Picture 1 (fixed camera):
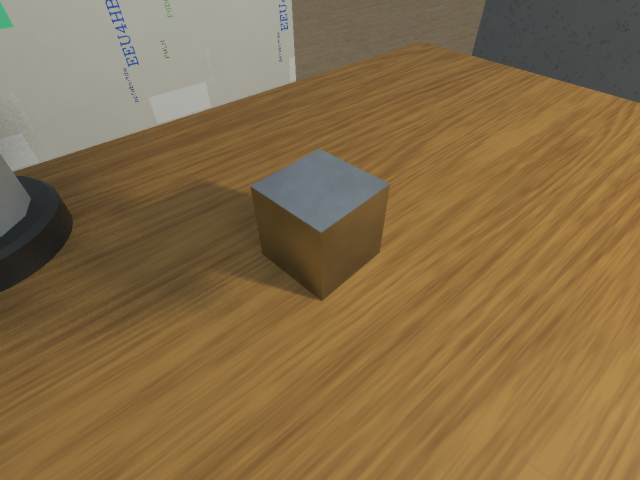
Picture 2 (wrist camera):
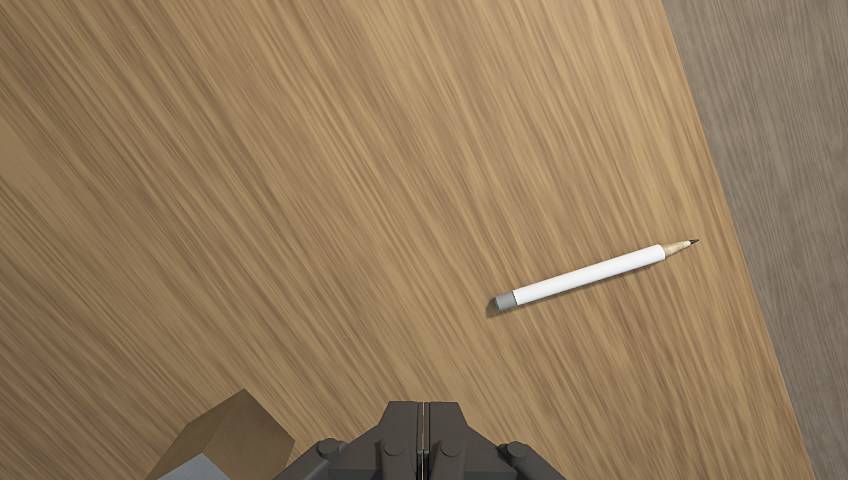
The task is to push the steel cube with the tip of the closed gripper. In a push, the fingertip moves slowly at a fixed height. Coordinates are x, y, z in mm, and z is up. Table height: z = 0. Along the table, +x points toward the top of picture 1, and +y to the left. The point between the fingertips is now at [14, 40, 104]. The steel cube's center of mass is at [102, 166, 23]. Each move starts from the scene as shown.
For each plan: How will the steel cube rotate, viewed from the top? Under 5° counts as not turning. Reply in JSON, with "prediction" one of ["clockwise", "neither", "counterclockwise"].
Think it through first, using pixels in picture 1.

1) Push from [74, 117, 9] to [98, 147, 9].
Center of mass: [320, 222]
Path: [422, 282] to [356, 247]
Looking along the push, its line passes 8 mm right of the center of mass.
Pushing on the right turns it counterclockwise.
Answer: {"prediction": "counterclockwise"}

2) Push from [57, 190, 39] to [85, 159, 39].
Center of mass: [320, 222]
Path: [258, 268] to [335, 220]
Looking along the push, its line passes 17 mm right of the center of mass.
Pushing on the right turns it counterclockwise.
Answer: {"prediction": "counterclockwise"}
